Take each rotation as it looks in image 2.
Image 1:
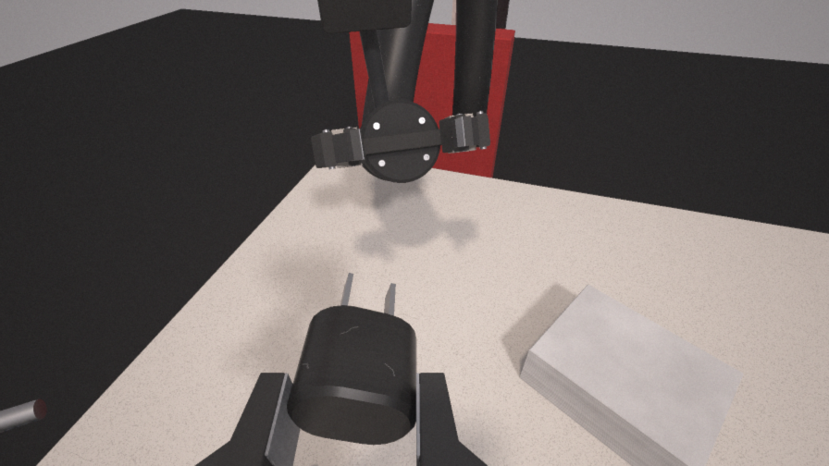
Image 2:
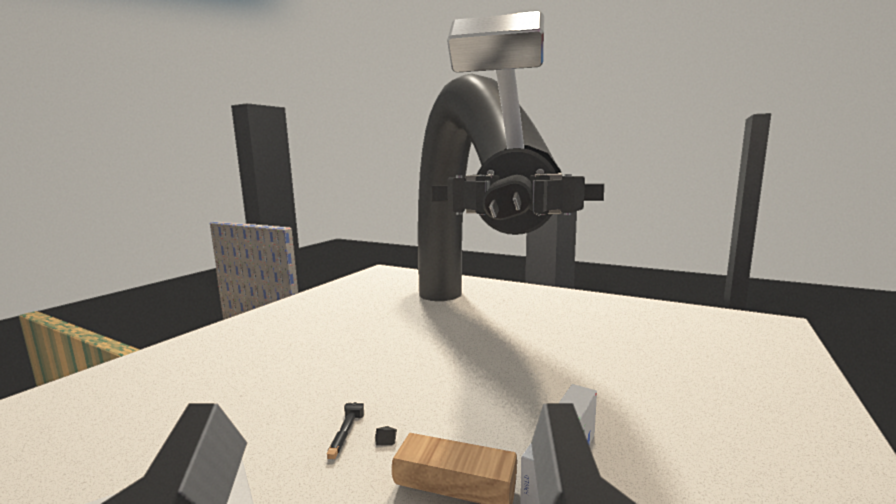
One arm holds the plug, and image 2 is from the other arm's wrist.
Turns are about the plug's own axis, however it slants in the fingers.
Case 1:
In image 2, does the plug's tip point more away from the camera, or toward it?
Toward
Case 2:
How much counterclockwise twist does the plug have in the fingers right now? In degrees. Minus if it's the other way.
+18
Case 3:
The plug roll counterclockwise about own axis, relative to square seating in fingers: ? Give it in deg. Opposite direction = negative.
+18
